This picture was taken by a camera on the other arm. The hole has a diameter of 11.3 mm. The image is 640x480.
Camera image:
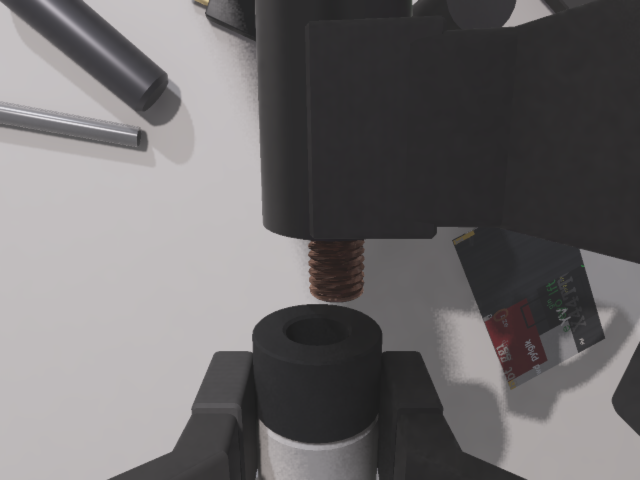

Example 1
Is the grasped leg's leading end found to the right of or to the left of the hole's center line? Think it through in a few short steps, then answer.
Leading end at x=336, y=291, hole at x=317, y=328
Gap along the axis ≈ 6.4 mm
Pushed straight in, it lands at x=336, y=324
Its miss has a component of 18.9 px to the right
Scale that way ≈ 5.51 px/mm
Offset = 18.9 / 5.51 = 3.4 mm
=> right

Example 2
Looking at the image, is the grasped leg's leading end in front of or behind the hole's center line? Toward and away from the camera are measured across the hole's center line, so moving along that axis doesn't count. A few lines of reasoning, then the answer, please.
Leading end at x=336, y=291, hole at x=317, y=328
Gap along the axis ≈ 6.4 mm
Pushed straight in, it lands at x=336, y=324
Its miss has a component of 4.6 px away from the viewer
Scale that way ≈ 2.48 px/mm
Offset = 4.6 / 2.48 = 1.9 mm
=> behind

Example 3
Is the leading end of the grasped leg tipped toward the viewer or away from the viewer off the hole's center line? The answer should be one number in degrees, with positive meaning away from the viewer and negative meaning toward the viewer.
3

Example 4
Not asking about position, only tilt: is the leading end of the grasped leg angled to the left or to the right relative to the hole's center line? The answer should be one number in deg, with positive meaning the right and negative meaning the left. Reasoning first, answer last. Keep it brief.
Leading end at x=336, y=291
30 mm back along its center line: x=334, y=117
If it were straight, that would be at x=338, y=117
The difference has a component of 4.5 px to the left
At about 6.26 px/mm, that's 4.5 / 6.26 = 0.7 mm
Its tail end leans asin(0.7 / 30) = 1° that way, so its leading end points to the right
=> 1

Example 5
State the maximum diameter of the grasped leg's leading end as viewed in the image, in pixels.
53 px

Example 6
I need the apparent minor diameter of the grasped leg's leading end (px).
23 px

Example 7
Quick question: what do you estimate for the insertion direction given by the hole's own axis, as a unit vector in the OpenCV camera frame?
[0.00, 0.97, 0.25]

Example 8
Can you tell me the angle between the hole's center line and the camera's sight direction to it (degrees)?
64 deg

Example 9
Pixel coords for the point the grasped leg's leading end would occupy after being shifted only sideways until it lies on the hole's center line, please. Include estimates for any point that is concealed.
x=317, y=295
